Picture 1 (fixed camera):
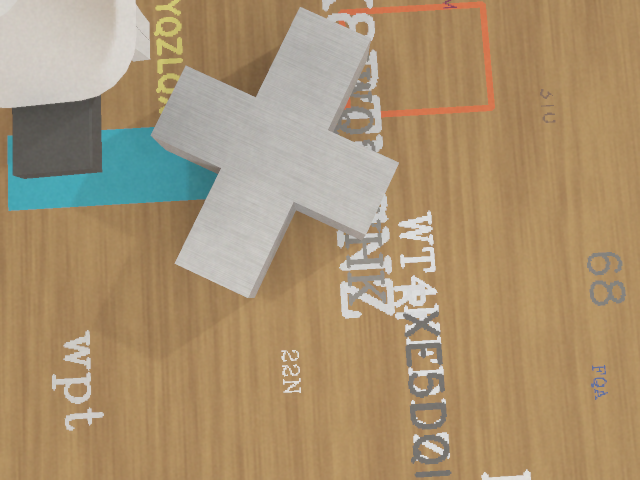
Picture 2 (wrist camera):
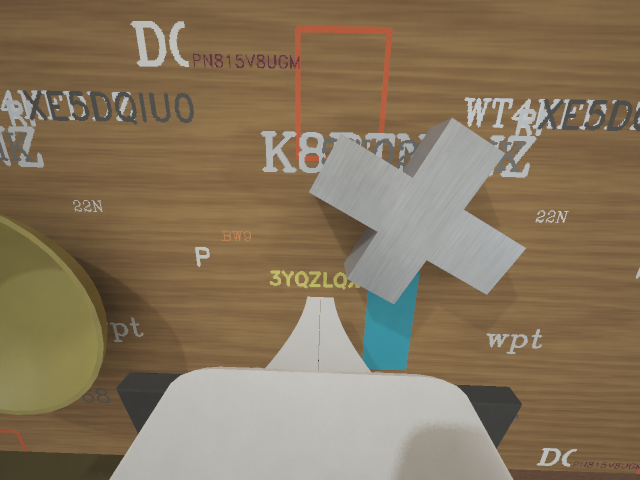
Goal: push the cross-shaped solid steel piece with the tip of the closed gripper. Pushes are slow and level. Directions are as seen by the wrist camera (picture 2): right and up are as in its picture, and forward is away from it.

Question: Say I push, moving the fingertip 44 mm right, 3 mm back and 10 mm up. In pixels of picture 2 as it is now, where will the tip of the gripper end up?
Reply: [403, 284]

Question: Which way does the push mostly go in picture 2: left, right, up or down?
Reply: right

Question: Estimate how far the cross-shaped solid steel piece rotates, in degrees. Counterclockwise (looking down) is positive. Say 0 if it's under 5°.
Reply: 19
